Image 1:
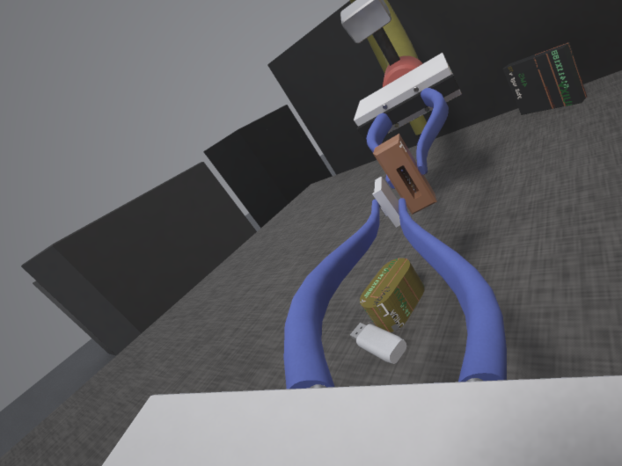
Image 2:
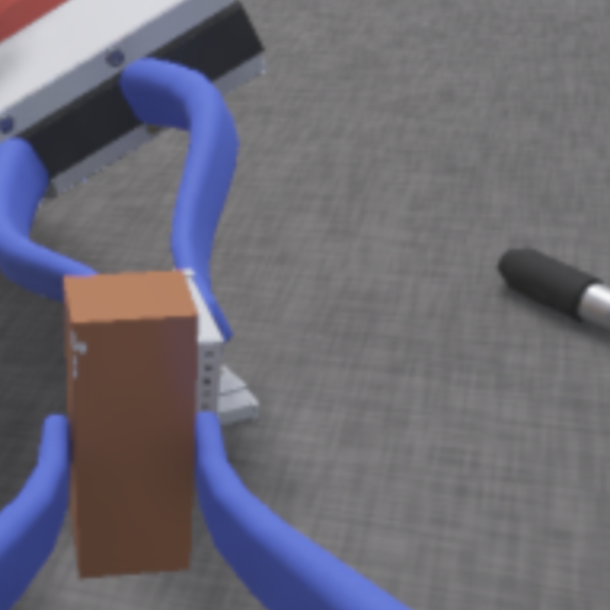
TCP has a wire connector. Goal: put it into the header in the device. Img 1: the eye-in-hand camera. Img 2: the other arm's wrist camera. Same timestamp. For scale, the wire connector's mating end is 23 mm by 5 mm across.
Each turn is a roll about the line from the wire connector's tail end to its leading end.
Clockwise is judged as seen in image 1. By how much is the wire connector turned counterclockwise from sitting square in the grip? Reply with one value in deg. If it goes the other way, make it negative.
30
